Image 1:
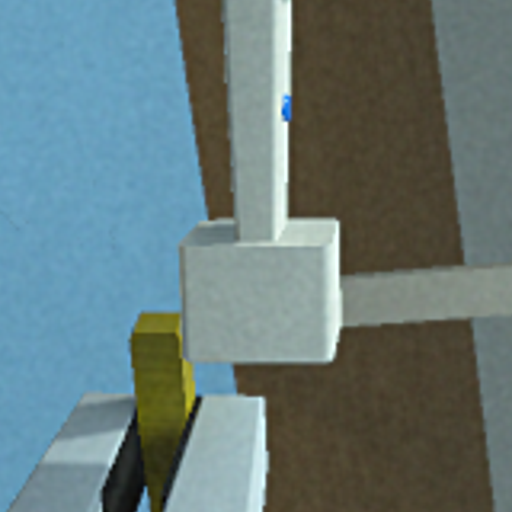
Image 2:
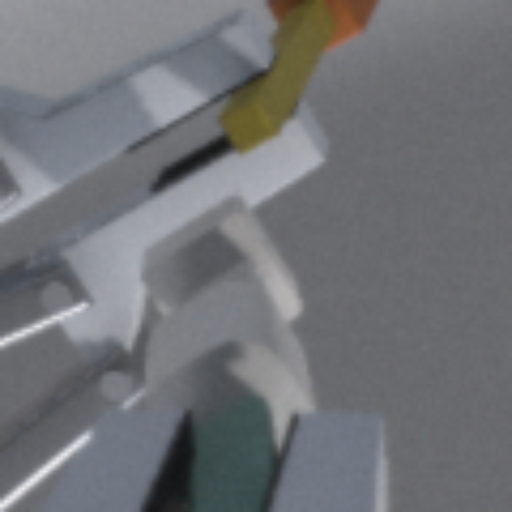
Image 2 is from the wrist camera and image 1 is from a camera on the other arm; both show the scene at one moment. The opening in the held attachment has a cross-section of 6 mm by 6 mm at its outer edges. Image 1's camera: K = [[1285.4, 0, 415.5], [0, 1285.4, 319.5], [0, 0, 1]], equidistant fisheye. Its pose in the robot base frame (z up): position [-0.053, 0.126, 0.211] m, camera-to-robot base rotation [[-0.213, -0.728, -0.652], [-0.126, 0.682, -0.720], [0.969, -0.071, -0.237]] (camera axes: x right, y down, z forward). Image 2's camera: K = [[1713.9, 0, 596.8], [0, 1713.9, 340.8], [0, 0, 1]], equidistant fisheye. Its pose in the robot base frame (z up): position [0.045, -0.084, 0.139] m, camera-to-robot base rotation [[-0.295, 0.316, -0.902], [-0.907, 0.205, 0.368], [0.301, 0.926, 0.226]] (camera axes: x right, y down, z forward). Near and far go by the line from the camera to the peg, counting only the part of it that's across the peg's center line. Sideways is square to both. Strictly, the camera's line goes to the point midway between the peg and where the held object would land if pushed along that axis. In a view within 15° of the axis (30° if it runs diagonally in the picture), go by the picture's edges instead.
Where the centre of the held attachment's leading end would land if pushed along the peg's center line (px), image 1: (266, 377)
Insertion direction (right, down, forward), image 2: [-0.01, -0.42, 0.91]
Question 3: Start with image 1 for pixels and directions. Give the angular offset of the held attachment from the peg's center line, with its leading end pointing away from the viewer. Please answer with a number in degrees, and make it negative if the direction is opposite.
-15
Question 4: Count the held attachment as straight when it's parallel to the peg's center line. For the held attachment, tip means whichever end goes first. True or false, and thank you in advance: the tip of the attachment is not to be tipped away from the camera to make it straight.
False
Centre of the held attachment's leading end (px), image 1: (264, 343)
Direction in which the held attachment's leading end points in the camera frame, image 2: [-0.23, -0.29, 0.93]
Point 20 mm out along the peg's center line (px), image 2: (214, 181)
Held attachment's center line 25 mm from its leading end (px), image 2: (223, 324)
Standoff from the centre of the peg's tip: 4.1 mm
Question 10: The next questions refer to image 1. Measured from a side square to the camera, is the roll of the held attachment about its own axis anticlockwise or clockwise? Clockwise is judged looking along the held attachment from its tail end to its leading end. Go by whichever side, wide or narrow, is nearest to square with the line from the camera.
Clockwise
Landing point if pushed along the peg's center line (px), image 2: (226, 257)
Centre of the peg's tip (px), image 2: (246, 128)
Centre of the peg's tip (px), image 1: (158, 322)
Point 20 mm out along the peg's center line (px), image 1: (143, 156)
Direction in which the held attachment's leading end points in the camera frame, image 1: [0.00, 0.97, 0.24]
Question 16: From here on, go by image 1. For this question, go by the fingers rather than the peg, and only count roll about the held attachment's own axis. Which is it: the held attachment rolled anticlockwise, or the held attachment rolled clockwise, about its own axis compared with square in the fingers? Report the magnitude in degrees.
30° anticlockwise
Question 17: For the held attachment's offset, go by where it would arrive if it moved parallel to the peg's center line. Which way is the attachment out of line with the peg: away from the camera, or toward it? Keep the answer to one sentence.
It is out of line toward the camera.
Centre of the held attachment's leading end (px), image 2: (219, 269)
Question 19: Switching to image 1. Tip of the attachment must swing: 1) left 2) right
2
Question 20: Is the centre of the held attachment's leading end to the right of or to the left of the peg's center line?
Right
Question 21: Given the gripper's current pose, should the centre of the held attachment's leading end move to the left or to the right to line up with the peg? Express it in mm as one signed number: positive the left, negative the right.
11.2
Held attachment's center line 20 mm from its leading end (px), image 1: (260, 148)
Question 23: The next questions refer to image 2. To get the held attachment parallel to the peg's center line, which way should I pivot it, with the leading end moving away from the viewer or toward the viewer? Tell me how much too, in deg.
13° toward
